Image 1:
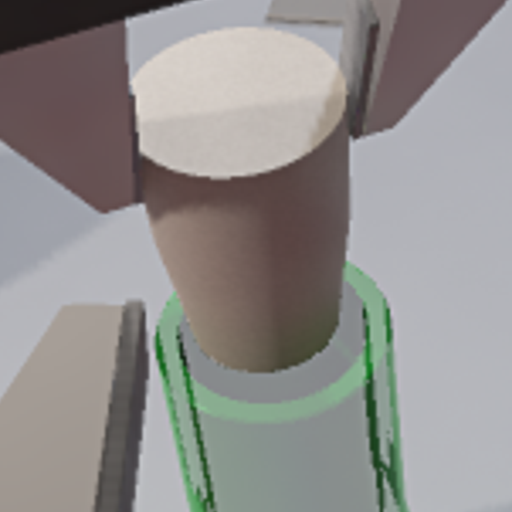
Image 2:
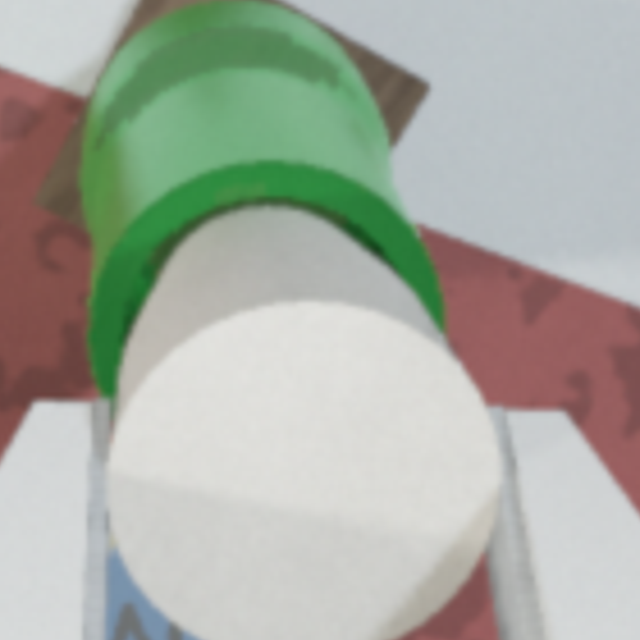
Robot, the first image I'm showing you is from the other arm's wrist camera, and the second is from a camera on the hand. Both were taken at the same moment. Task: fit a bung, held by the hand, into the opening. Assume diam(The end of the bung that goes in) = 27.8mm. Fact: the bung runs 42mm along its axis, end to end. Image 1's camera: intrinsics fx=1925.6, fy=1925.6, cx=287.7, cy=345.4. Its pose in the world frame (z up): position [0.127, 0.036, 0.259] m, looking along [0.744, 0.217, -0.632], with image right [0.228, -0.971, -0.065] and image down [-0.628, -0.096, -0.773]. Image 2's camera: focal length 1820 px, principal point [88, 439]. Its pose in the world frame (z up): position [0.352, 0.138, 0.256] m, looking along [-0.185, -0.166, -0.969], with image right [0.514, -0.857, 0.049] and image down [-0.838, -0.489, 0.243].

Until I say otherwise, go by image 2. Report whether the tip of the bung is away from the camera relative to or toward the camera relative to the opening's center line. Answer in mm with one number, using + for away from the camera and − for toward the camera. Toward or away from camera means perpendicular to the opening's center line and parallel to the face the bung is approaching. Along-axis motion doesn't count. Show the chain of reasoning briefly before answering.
Image 2: tip at [265, 316], opening at [266, 337]
Image 1: tip at [265, 317], opening at [272, 330]
Let g be the gap along the axis, d the offset away from image 2's camera, and s the offset to the right in image 2
s ≈ 0.3 mm
In image 2 it looks -2.0 mm out along the axis: 0.33 g + 0.94 d = -2.0
In image 1 it looks 2.0 mm out along the axis: 0.68 g - 0.67 d + 0.31 s = 2.0
Solving: g = 0.5 mm, d = -2.3 mm
=> -2.3
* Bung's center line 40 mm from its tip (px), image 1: [235, 110]
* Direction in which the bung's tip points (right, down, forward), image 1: [0.09, 0.67, 0.74]
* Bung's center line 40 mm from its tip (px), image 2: [300, 480]
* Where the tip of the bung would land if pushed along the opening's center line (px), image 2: [264, 314]
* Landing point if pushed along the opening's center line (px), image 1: [266, 319]
